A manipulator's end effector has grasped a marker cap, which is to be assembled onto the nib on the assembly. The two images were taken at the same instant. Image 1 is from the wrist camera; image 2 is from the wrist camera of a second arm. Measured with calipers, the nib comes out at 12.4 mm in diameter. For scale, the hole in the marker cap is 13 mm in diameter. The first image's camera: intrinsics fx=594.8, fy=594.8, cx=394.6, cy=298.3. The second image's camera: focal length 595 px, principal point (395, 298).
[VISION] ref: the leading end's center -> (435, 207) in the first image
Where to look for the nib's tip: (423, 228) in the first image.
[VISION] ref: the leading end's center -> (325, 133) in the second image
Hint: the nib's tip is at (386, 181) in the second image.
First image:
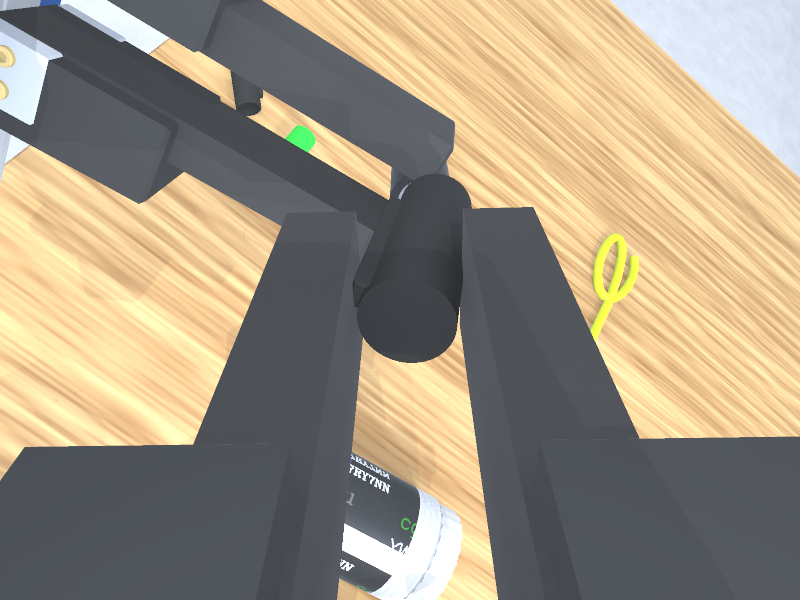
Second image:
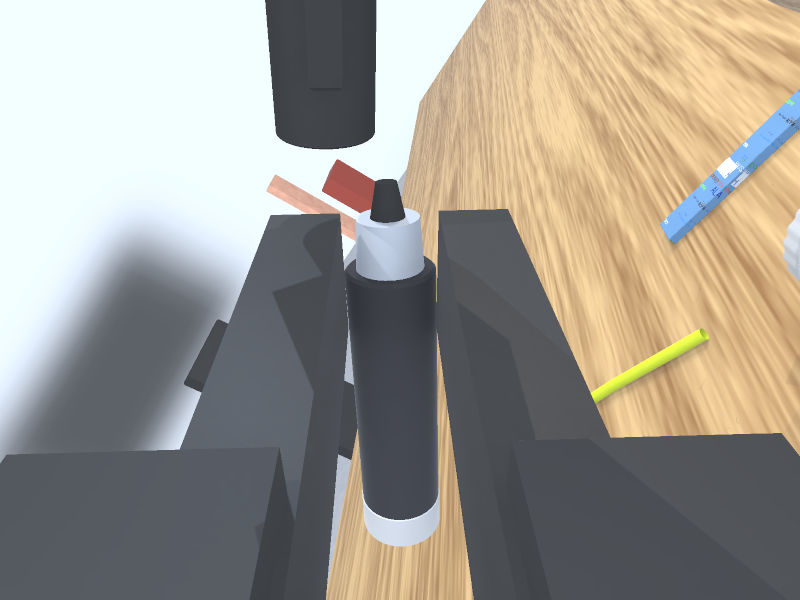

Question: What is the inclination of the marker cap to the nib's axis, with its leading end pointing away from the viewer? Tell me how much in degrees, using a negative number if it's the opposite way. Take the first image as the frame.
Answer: +1
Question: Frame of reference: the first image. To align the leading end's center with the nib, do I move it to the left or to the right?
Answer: left
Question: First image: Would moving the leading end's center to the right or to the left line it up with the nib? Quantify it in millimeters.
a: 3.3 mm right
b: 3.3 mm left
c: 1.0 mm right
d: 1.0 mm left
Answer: b
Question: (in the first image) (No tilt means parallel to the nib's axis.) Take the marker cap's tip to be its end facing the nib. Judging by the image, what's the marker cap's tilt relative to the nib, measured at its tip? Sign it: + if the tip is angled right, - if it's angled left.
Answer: 8°
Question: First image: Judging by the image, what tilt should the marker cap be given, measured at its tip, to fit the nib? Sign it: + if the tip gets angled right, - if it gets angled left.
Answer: -8°
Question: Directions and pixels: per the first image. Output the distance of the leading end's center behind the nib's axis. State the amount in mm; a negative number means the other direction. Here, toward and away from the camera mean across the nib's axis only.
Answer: -8.9
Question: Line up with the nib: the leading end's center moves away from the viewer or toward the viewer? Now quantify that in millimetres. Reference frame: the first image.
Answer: away, 8.9 mm
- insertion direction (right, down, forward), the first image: [0.01, -0.53, 0.85]
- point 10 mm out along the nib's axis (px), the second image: (383, 120)
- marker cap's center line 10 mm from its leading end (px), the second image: (323, 66)
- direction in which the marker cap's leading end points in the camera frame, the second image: [-0.03, 0.83, 0.55]
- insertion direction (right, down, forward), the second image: [0.04, 0.89, 0.45]
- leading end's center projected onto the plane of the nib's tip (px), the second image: (330, 188)
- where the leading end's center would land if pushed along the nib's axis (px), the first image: (434, 192)
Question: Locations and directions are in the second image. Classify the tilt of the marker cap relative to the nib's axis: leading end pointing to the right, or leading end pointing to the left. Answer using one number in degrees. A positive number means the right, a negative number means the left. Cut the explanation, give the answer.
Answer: -4
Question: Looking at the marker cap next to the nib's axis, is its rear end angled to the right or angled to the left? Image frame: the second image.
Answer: right
